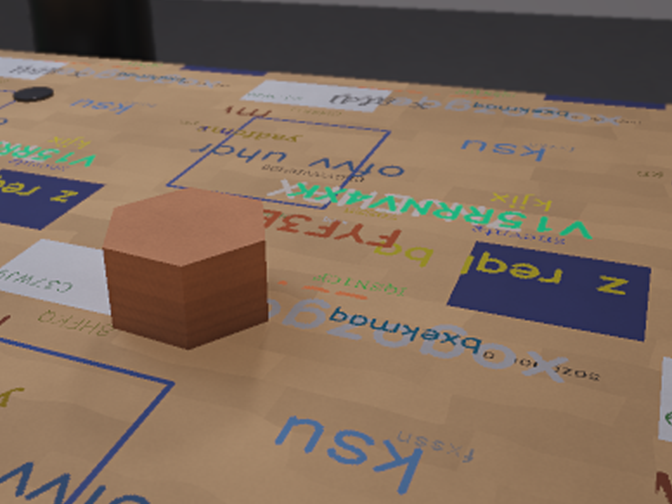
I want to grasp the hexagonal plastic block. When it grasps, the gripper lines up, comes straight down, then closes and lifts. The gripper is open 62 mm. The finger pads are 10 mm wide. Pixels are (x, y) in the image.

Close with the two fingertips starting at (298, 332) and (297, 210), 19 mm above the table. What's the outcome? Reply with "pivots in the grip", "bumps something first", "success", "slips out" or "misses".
misses
